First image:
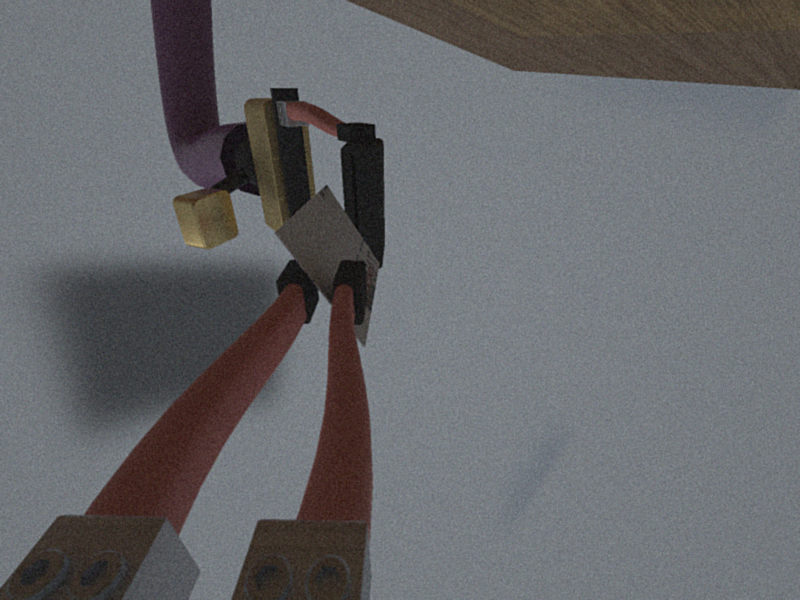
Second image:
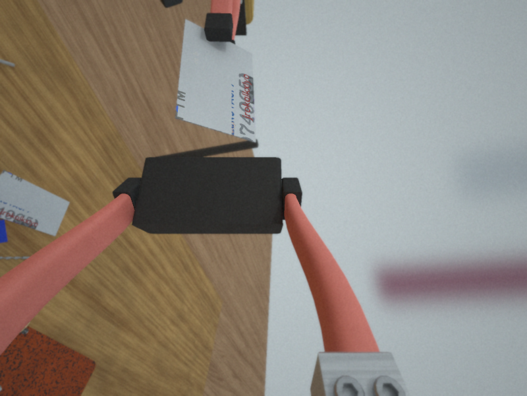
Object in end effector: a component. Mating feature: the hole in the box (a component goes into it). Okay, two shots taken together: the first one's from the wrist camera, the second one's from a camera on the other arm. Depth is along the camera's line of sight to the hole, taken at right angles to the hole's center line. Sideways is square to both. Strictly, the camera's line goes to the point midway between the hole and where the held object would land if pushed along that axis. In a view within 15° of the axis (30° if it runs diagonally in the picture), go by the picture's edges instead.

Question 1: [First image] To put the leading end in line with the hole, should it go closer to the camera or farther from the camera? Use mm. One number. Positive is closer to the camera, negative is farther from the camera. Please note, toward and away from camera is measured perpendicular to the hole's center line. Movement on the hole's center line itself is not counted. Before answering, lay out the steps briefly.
The first image: leading end at (354, 226), hole at (355, 202)
The second image: leading end at (218, 131), hole at (203, 163)
Let g be the gap along the axis, d the offset away from the first image's camera, and s the offset to the right in the first image
s ≈ 4.3 mm
In the first image it looks 12.8 mm out along the axis: 0.29 g + 0.96 d - 0.03 s = 12.8
In the second image it looks 21.5 mm out along the axis: 0.88 g + 0.3 d - 0.37 s = 21.5
Solving: g = 24.1 mm, d = 6.2 mm
Answer: 6.2
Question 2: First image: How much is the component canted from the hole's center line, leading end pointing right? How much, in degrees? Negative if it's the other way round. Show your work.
Leading end at (354, 226)
50 mm back along its center line: (339, 258)
If it were straight, that would be at (341, 263)
The difference has a component of 3.0 px left
At about 2.24 px/mm, that's 3.0 / 2.24 = 1.3 mm
Its back end leans asin(1.3 / 50) = 1° that way, so its leading end points right
Answer: 1
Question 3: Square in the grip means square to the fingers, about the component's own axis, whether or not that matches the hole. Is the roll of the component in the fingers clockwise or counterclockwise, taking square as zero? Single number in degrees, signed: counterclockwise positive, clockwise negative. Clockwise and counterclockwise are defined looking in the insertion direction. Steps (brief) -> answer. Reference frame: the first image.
Across its leading end, its midline runs from (327, 187) to (377, 262)
Square in the fingers, that would run from (351, 180) to (356, 267)
So it's rolled about 31° counterclockwise
Answer: 31
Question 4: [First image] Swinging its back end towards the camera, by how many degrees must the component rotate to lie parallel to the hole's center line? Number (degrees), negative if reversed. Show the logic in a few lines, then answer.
If it were straight, the component would be seen about 21° from end-on
It's seen about 18° from end-on
Its back end leans 21 - 18 = 3° closer to the camera, so its leading end points farther from the camera
Answer: -3
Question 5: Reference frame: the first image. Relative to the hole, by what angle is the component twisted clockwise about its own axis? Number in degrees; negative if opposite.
-31
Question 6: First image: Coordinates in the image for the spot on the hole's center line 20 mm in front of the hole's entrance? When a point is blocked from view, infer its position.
(351, 211)
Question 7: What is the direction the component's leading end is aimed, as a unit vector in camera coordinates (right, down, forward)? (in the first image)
[0.02, -0.47, 0.88]
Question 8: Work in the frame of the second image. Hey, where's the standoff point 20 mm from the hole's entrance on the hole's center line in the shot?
(206, 135)
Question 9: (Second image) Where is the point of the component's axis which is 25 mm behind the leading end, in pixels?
(219, 100)
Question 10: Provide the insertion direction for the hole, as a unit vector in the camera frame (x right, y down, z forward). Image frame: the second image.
[0.00, 0.93, -0.36]
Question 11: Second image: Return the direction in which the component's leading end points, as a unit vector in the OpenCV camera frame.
[0.05, 0.94, -0.35]
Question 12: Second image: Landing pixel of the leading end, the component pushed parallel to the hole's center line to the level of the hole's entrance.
(216, 164)
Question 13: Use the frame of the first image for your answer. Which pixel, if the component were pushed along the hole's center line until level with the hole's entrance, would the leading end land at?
(358, 213)
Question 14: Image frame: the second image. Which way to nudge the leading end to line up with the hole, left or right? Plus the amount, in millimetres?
7.4 mm left
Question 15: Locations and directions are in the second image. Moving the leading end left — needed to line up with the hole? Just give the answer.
yes
